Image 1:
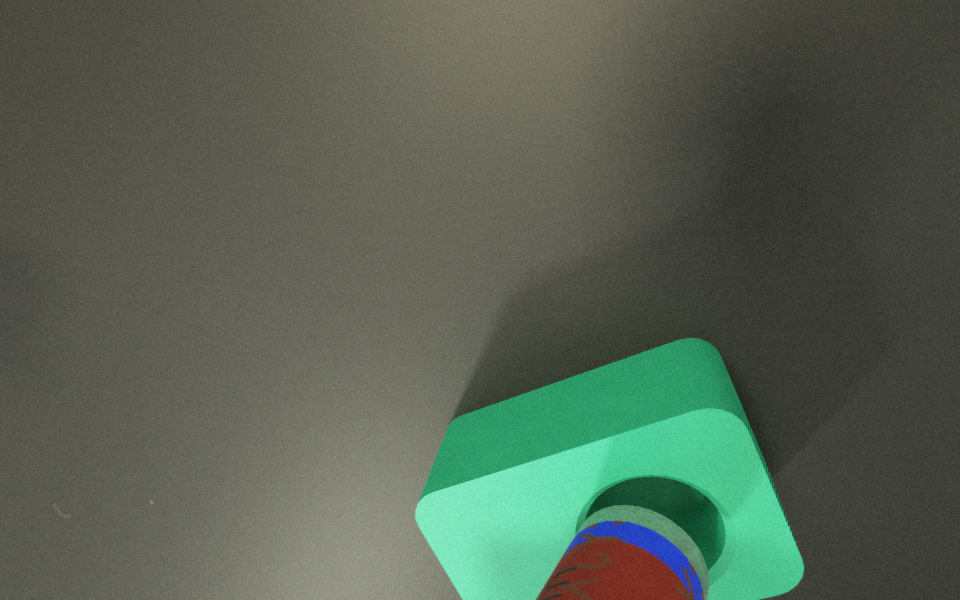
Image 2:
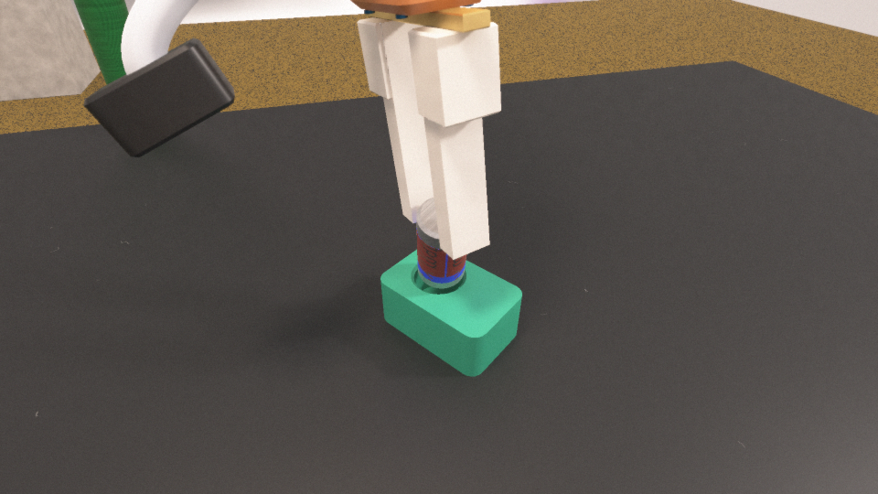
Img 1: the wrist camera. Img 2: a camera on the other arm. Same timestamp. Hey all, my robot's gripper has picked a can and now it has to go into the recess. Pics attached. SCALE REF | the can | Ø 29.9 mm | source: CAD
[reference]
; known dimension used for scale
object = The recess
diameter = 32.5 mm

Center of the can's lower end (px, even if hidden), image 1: [641, 561]
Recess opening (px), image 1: [653, 539]
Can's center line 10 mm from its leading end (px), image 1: [629, 588]
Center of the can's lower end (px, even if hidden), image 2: [441, 269]
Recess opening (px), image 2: [438, 274]
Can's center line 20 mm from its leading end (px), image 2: [442, 252]
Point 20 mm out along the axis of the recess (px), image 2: [438, 251]
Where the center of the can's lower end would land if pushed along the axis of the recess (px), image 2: [441, 277]
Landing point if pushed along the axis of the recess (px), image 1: [639, 538]
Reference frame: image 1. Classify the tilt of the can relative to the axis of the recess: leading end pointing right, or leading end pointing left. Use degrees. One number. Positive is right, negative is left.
16
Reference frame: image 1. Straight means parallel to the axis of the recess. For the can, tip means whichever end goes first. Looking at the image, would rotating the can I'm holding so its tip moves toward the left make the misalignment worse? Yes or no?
No
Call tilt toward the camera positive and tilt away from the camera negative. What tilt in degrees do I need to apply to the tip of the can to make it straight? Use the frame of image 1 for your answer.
+9°
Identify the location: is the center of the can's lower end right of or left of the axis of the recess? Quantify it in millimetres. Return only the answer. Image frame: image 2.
Right, 1.5 mm
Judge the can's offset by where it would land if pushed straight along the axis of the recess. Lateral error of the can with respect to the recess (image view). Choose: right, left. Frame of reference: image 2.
Right
